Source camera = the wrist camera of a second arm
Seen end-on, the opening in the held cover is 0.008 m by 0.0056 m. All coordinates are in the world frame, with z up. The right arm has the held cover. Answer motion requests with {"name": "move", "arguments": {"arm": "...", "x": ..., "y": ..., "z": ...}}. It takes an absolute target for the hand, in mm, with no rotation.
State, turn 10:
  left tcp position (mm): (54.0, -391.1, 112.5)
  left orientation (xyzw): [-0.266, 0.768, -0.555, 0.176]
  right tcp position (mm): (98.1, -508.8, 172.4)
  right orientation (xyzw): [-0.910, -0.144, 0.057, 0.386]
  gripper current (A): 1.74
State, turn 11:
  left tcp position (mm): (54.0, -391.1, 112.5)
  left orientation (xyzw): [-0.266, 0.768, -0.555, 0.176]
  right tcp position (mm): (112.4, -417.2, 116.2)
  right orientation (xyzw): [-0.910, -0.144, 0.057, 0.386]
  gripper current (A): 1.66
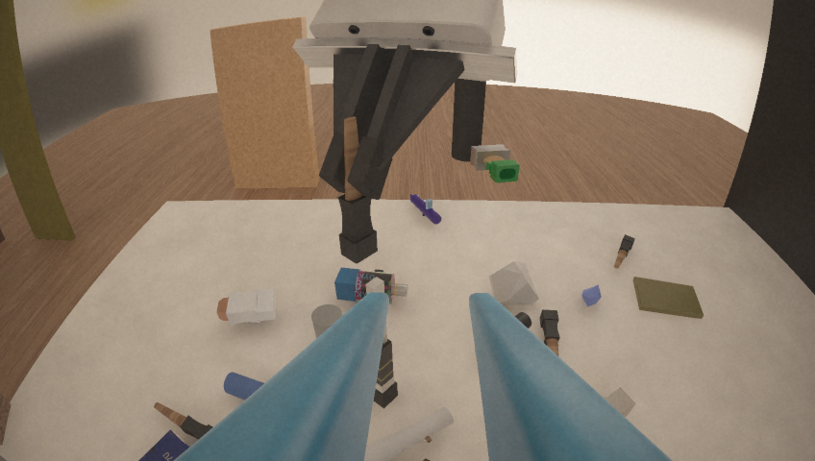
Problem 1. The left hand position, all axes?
(54.0, -391.1, 112.5)

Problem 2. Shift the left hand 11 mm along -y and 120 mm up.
{"name": "move", "arguments": {"arm": "left", "x": 54.0, "y": -402.1, "z": 232.5}}

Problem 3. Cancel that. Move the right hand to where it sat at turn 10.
{"name": "move", "arguments": {"arm": "right", "x": 98.1, "y": -508.8, "z": 172.4}}

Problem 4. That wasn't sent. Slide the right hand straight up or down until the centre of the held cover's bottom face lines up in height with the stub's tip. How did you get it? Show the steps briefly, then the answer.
Now at (112.4, -417.2, 116.2)
Move by (0.0, 0.0, -20.4)
x: 112.4 + 0.0 = 112.4
y: -417.2 + 0.0 = -417.2
z: 116.2 - 20.4 = 95.8
=> {"name": "move", "arguments": {"arm": "right", "x": 112.4, "y": -417.2, "z": 95.8}}
